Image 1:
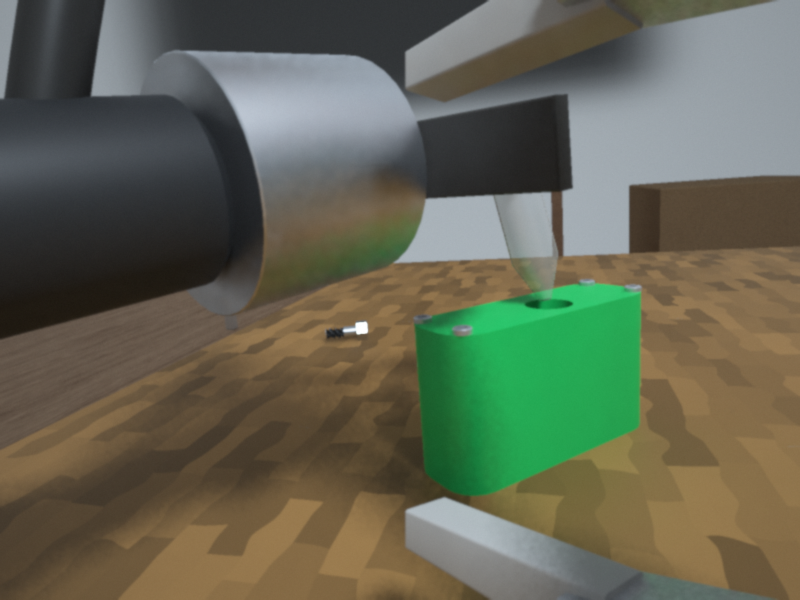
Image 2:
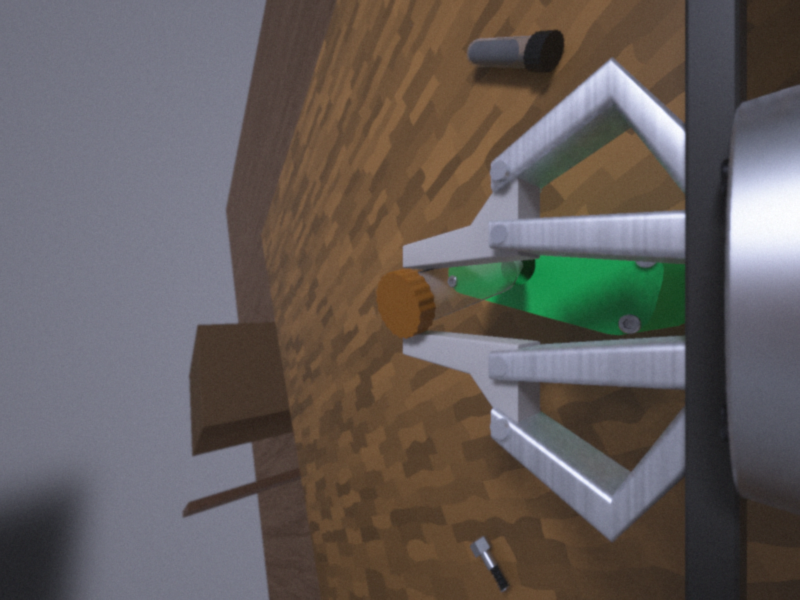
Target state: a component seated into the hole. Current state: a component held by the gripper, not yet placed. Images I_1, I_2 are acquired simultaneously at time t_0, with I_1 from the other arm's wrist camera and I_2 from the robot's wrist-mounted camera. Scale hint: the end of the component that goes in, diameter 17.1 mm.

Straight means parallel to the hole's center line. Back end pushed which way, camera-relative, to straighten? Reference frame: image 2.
Away from the camera.

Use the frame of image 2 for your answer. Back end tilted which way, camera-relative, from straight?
Toward the camera.

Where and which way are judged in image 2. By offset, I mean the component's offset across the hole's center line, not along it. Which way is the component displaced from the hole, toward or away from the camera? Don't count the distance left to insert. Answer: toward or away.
toward

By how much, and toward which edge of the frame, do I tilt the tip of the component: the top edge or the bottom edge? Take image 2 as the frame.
14° toward the bottom edge

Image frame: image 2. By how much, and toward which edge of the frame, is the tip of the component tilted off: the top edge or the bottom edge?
14° toward the top edge
